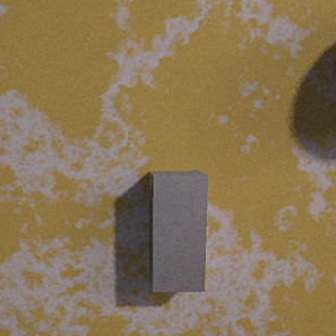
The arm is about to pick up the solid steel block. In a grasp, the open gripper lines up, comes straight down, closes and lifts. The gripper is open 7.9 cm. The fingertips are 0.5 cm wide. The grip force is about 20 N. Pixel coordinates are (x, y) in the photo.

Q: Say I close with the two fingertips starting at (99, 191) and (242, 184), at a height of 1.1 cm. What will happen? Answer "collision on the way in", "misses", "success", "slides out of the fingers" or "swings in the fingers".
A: success
